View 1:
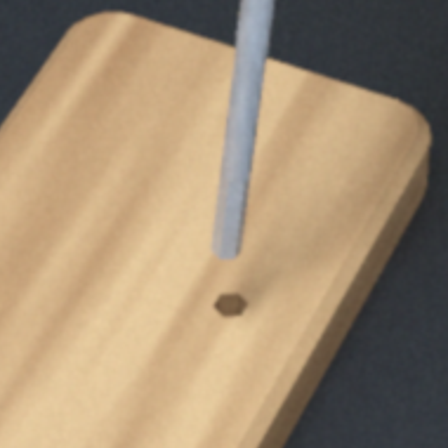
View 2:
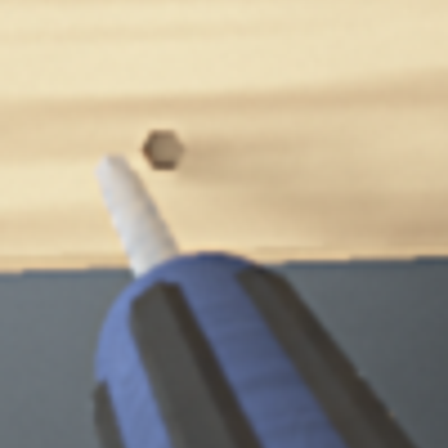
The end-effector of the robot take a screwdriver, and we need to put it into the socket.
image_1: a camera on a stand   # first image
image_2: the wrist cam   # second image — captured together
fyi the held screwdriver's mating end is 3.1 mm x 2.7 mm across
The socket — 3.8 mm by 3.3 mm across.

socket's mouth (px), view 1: (230, 305)
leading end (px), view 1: (225, 252)
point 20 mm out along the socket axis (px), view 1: (234, 170)
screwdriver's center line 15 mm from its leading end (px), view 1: (240, 133)
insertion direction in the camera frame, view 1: [-0.01, 0.74, 0.67]
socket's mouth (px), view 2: (163, 149)
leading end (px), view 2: (114, 171)
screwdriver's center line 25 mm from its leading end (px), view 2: (135, 214)
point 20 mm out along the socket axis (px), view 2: (135, 179)
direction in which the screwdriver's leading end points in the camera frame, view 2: [-0.18, 0.03, 0.98]
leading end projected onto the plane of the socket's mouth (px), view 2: (130, 156)
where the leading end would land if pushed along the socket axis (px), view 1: (223, 324)
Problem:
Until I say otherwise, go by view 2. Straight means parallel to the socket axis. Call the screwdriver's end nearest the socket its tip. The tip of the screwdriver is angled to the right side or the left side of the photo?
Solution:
It is angled to the left side.
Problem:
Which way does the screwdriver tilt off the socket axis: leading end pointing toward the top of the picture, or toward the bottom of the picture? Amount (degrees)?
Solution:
0°
